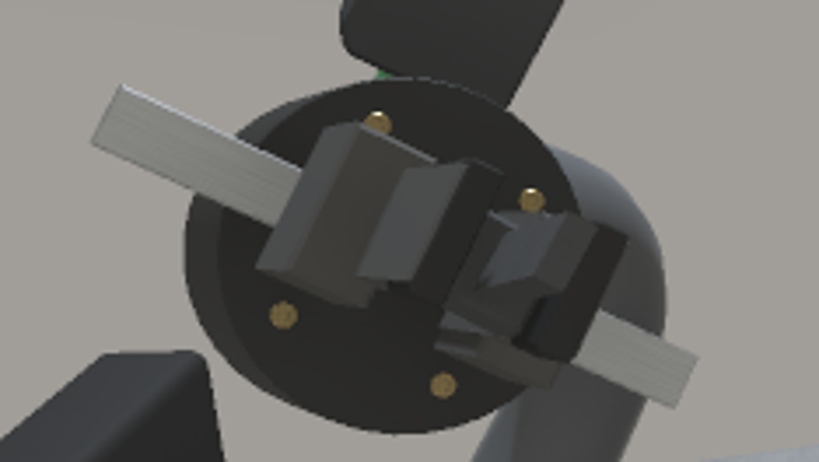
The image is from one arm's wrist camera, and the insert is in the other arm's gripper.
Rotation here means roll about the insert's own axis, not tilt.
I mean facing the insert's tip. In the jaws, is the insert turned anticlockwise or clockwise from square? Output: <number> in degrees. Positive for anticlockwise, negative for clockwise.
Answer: -4

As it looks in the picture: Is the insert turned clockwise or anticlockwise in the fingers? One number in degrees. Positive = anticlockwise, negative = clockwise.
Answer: -4

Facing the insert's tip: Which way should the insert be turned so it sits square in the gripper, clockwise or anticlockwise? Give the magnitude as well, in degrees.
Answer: 4° anticlockwise

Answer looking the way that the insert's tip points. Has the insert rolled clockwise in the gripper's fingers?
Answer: No
